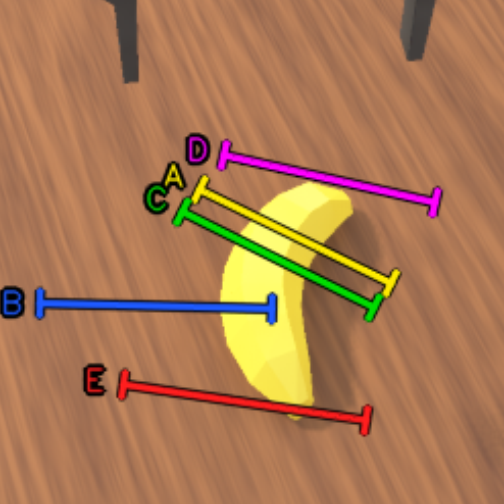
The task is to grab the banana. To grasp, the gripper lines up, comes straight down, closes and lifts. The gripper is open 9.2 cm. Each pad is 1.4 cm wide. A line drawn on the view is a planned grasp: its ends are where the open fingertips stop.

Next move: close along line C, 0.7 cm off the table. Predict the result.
It's held firmly, and lifts cleanly.
